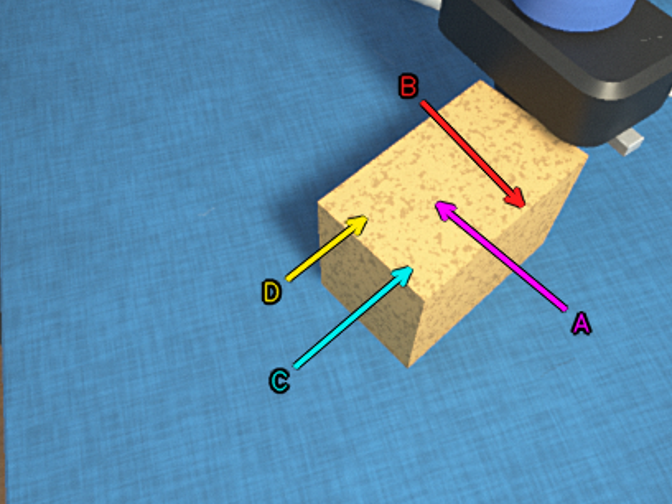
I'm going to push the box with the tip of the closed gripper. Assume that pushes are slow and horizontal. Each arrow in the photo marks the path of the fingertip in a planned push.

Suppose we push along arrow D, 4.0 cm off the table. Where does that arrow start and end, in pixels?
From [288, 278] to [363, 219]

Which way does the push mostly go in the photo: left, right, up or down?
right

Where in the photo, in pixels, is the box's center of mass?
[443, 225]

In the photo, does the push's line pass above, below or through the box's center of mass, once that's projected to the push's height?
Above it

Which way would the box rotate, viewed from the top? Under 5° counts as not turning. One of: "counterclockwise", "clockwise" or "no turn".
clockwise
